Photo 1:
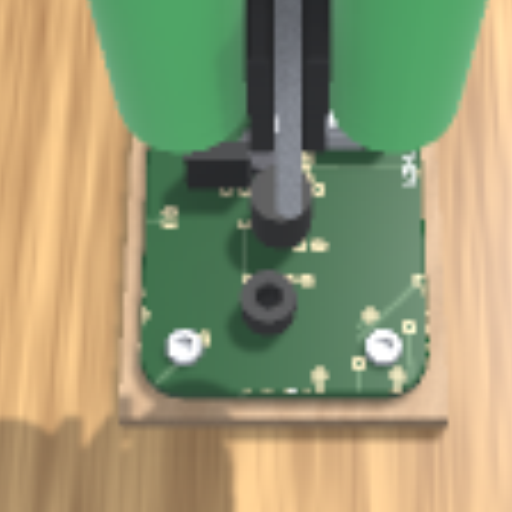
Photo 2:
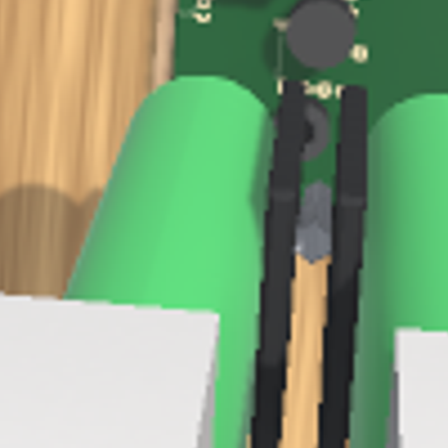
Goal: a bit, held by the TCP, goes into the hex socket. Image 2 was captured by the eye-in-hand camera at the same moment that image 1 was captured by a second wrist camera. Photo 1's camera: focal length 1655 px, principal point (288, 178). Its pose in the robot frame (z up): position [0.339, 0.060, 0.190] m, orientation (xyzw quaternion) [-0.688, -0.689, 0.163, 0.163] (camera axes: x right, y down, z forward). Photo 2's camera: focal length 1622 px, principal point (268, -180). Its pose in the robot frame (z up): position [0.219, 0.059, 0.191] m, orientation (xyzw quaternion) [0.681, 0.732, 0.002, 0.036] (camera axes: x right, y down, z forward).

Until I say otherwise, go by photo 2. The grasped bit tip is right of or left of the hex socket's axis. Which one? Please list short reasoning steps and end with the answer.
Tip at (318, 196), hex socket at (300, 132)
Gap along the axis ≈ 24.1 mm
Pushed straight in, it lands at (322, 136)
Its miss has a component of 22.0 px right
Scale that way ≈ 8.91 px/mm
Offset = 22.0 / 8.91 = 2.5 mm
Final answer: Right

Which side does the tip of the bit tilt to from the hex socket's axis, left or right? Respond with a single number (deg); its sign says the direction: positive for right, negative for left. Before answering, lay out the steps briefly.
Tip at (318, 196)
30 mm back along its center line: (314, 226)
If it were straight, that would be at (311, 303)
The difference has a component of 3.2 px right
At about 12.65 px/mm, that's 3.2 / 12.65 = 0.3 mm
Its back end leans asin(0.3 / 30) = 1° that way, so its tip points left
Final answer: -1

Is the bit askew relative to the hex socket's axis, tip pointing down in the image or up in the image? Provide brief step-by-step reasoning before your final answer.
Tip at (318, 196)
30 mm back along its center line: (314, 226)
If it were straight, that would be at (311, 303)
The difference has a component of 74.8 px up in the image
At about 12.45 px/mm, that's 74.8 / 12.45 = 6.0 mm
Its back end leans asin(6.0 / 30) = 12° that way, so its tip points down in the image
Final answer: Down

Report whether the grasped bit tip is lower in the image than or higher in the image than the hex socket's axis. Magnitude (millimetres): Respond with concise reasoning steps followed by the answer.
Tip at (318, 196), hex socket at (300, 132)
Gap along the axis ≈ 24.1 mm
Pushed straight in, it lands at (322, 136)
Its miss has a component of 3.2 px down in the image
Scale that way ≈ 8.8 px/mm
Offset = 3.2 / 8.8 = 0.4 mm
Final answer: Lower, 0.4 mm

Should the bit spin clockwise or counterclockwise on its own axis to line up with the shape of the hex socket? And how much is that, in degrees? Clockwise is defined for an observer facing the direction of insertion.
Hard to tell from this view: somewhere between 32° clockwise and 8° counterclockwise. A closer look or another angle would help.

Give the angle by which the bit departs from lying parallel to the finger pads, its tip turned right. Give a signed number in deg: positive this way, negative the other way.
0

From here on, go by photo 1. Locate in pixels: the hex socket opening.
(268, 295)

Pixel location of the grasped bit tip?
(289, 208)

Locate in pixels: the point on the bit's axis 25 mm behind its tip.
(288, 44)

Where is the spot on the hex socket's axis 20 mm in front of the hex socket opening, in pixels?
(266, 223)

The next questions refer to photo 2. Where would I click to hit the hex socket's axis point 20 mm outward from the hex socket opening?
(294, 181)

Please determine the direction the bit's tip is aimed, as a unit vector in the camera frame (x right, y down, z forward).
[0.04, 0.15, 0.99]

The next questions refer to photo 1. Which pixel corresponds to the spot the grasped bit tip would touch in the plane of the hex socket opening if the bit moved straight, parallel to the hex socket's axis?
(289, 297)
